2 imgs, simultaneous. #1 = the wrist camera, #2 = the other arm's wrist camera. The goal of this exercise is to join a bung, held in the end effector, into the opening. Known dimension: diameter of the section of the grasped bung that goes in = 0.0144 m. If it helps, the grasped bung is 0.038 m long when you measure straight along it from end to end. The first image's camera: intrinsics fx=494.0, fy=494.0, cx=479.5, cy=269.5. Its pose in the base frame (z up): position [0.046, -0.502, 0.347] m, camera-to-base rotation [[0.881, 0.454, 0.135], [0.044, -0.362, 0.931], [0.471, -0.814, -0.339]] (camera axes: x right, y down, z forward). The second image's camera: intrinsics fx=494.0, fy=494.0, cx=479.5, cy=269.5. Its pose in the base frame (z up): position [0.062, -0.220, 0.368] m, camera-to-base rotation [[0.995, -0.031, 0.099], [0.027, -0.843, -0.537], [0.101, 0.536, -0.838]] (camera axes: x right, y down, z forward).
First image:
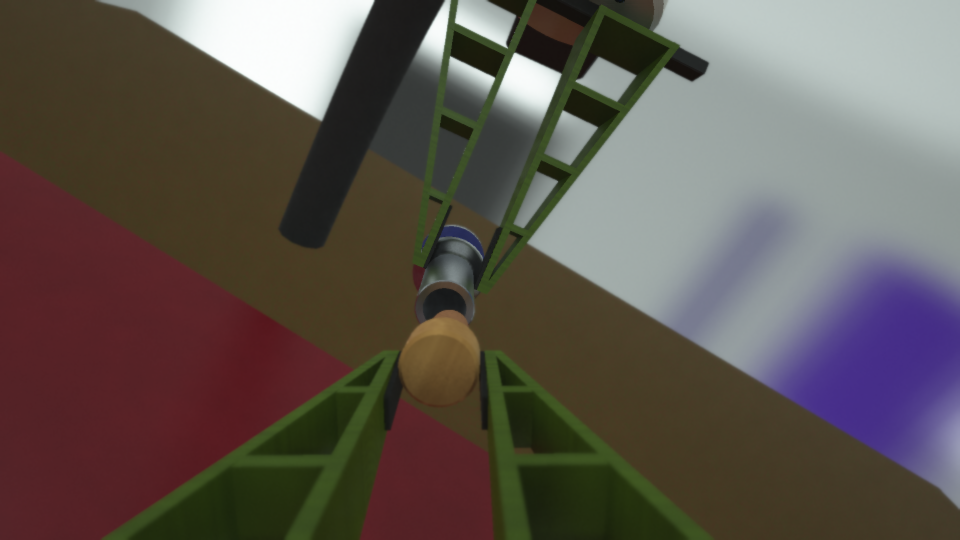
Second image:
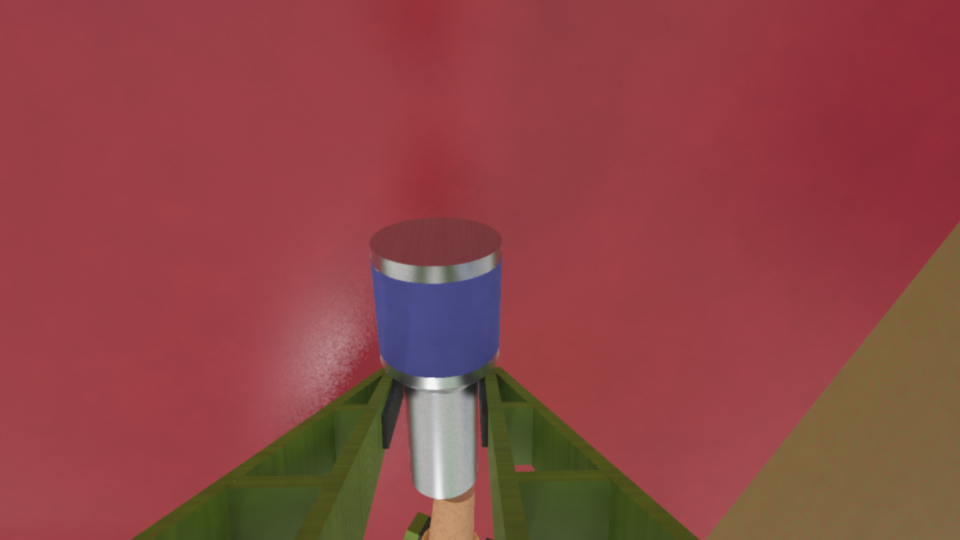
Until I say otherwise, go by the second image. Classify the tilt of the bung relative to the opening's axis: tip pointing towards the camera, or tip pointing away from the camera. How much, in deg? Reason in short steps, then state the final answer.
Tip at (455, 487)
20 mm back along its center line: (451, 534)
If it were straight, that would be at (456, 530)
The difference has a component of 4.3 px towards the camera
At about 2.73 px/mm, that's 4.3 / 2.73 = 1.6 mm
Its rear end leans asin(1.6 / 20) = 5° that way, so its tip points away from the camera
=> away, 5 deg
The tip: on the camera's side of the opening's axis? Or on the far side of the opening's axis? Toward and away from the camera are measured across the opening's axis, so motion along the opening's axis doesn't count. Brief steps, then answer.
The second image: tip at (455, 487), opening at (444, 471)
The first image: tip at (449, 328), opening at (444, 309)
Let g be the gap along the axis, d the offset away from the second image's camera, and s the offset to the right in the second image
s ≈ 3.2 mm
In the second image it looks 4.9 mm out along the axis: 0.68 g - 0.74 d + 0.01 s = 4.9
In the first image it looks 6.0 mm out along the axis: 0.34 g + 0.89 d + 0.3 s = 6.0
Solving: g = 9.4 mm, d = 2.1 mm
=> far side
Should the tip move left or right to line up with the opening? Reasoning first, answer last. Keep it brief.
Tip at (455, 487), opening at (444, 471)
Gap along the axis ≈ 9.4 mm
Pushed straight in, it lands at (454, 465)
Its miss has a component of 10.6 px right
Scale that way ≈ 3.28 px/mm
Offset = 10.6 / 3.28 = 3.2 mm
=> left
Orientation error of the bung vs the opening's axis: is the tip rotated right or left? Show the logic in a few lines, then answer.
Tip at (455, 487)
20 mm back along its center line: (451, 534)
If it were straight, that would be at (456, 530)
The difference has a component of 4.7 px left
At about 3.03 px/mm, that's 4.7 / 3.03 = 1.6 mm
Its rear end leans asin(1.6 / 20) = 5° that way, so its tip points right
=> right
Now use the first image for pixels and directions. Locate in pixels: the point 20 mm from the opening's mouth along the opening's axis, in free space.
(441, 331)
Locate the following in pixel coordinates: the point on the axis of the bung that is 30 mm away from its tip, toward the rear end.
(441, 359)
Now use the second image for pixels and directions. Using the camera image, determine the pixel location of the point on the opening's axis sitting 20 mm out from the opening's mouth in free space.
(445, 517)
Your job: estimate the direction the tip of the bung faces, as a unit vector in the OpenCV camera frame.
[0.08, -0.93, -0.35]
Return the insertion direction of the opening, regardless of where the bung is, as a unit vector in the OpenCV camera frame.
[0.01, -0.90, -0.43]
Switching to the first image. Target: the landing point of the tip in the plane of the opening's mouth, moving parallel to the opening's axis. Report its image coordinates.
(450, 318)
